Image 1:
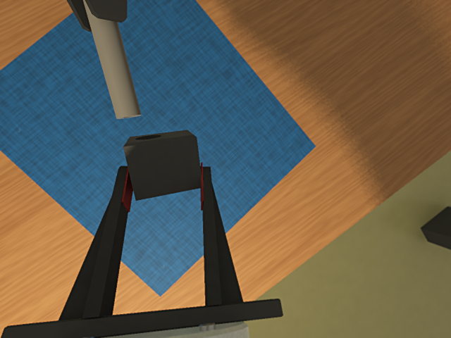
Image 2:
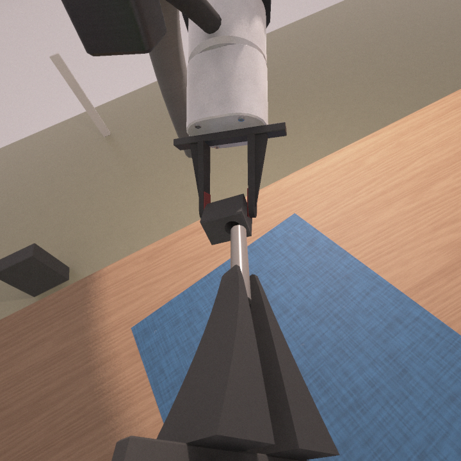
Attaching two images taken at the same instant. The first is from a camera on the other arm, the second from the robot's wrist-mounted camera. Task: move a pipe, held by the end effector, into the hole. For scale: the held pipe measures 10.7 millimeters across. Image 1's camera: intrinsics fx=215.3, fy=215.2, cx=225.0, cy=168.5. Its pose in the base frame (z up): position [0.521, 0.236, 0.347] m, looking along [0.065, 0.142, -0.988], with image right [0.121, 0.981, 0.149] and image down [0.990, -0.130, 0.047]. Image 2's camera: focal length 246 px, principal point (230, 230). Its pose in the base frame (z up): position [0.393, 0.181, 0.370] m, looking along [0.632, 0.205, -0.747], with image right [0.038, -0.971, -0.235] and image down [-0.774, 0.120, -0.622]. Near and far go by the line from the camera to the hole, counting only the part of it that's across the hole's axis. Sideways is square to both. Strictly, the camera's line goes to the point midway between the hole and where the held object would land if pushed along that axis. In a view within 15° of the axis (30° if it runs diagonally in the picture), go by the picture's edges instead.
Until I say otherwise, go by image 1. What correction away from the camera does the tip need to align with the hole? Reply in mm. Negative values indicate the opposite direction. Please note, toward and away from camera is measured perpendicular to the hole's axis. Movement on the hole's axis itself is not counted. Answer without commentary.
3.0
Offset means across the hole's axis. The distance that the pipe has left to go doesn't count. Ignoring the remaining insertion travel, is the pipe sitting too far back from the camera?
No.
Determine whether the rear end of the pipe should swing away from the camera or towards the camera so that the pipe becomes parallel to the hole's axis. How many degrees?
towards, 7°
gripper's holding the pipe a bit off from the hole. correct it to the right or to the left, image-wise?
to the right
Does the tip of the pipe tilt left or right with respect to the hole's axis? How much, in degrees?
right, 3°
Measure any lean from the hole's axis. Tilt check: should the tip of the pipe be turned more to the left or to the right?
left
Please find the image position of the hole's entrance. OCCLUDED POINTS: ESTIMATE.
(148, 137)
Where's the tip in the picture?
(129, 116)
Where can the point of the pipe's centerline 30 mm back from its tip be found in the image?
(109, 45)
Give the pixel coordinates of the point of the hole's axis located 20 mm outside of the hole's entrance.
(140, 94)
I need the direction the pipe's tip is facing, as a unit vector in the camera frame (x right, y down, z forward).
[0.17, 0.96, 0.23]
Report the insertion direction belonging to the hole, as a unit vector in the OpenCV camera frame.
[0.08, 0.94, 0.32]
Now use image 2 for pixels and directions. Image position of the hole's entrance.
(232, 228)
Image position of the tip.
(238, 231)
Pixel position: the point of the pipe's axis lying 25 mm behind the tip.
(239, 258)
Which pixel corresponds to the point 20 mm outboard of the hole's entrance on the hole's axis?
(230, 245)
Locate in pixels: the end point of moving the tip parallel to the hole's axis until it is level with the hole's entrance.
(239, 222)
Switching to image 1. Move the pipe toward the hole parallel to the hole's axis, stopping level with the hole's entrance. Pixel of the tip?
(134, 140)
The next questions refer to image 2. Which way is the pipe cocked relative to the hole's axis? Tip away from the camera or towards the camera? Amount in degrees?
towards, 4°
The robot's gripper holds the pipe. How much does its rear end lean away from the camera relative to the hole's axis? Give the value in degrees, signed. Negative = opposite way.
4
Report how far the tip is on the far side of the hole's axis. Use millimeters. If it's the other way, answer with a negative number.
-5.9
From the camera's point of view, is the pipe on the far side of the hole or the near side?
The near side
